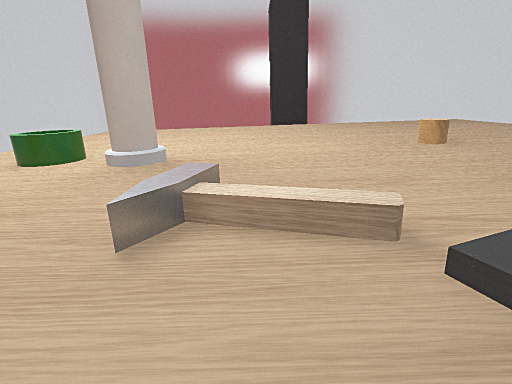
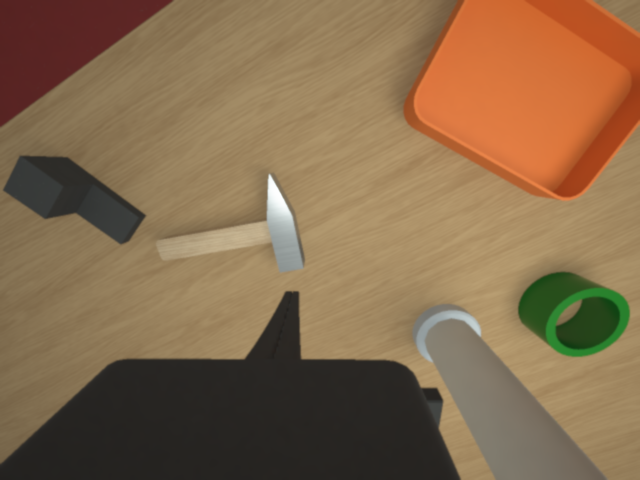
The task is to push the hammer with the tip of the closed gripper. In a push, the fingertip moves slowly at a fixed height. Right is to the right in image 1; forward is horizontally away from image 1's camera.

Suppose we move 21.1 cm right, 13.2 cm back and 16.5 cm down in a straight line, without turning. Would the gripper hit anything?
Yes
